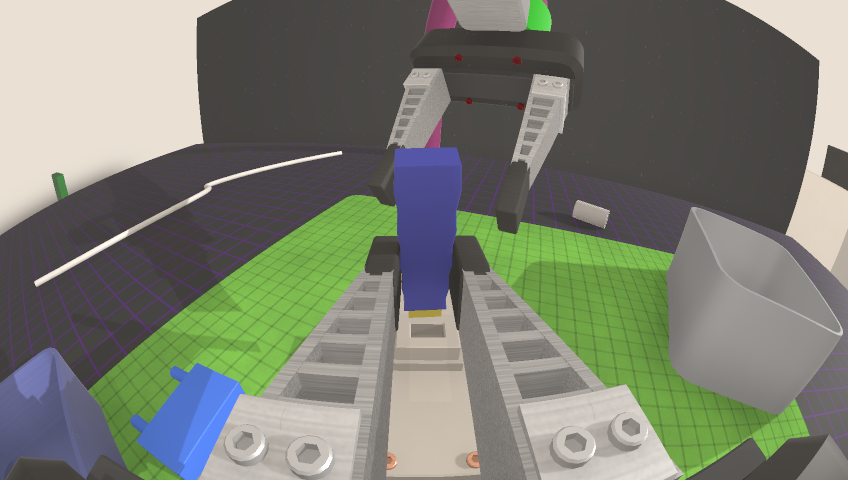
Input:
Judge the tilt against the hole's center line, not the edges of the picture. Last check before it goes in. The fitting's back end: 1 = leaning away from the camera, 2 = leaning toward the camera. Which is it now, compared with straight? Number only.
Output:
2
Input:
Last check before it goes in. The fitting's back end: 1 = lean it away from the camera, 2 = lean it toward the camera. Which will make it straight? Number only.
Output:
1
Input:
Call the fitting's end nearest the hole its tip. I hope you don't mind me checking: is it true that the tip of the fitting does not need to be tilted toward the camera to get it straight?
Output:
No
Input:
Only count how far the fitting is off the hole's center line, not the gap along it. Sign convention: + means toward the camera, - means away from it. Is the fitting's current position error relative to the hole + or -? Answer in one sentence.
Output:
The error is +.
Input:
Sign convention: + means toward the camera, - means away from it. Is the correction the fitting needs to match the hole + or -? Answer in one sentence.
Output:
The correction is -.
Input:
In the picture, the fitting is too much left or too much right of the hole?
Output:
Too much left
